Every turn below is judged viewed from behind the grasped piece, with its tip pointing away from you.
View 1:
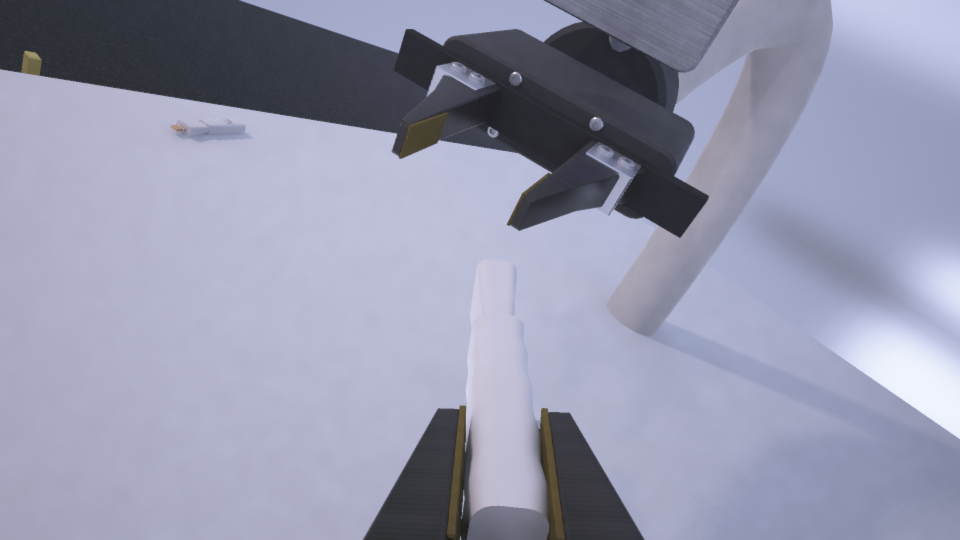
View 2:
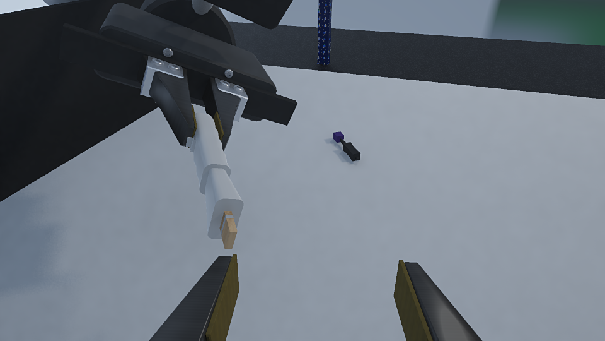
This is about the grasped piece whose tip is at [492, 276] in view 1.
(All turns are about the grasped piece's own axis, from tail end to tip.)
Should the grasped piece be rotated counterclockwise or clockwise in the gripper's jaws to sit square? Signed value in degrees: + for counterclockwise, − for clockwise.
+6.8
